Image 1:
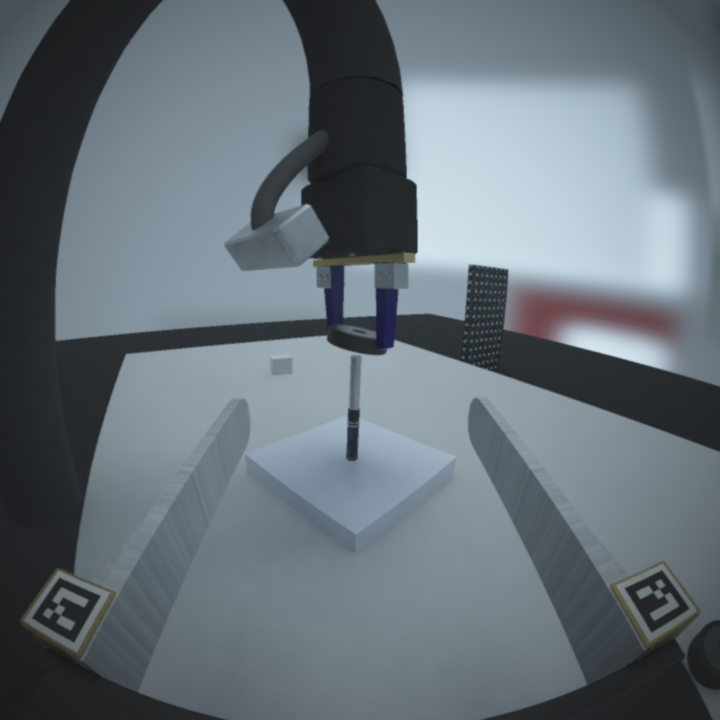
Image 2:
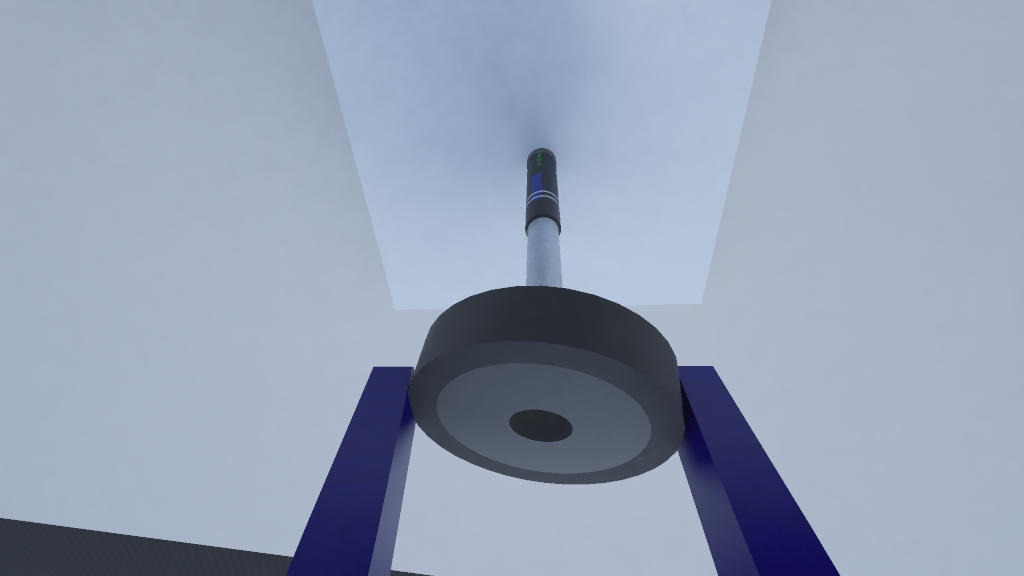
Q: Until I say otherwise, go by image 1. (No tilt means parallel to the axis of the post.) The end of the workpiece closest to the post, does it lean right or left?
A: It leans left.
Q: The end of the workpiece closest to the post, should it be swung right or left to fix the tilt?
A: It should be swung right.
